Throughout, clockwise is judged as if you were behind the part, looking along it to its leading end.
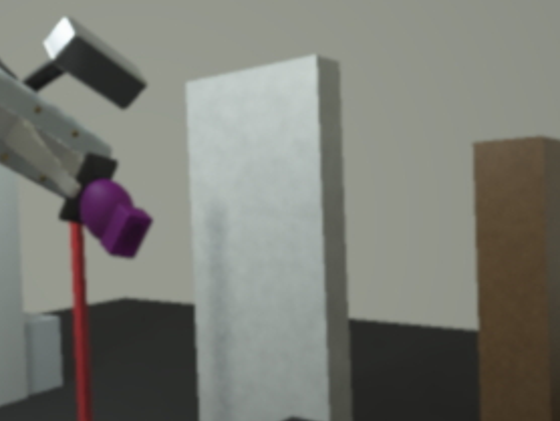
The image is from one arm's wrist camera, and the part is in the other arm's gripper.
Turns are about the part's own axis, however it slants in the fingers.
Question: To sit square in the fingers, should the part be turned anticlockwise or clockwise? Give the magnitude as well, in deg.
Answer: 14° anticlockwise
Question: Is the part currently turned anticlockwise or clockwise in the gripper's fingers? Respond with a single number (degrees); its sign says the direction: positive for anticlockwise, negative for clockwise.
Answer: -14
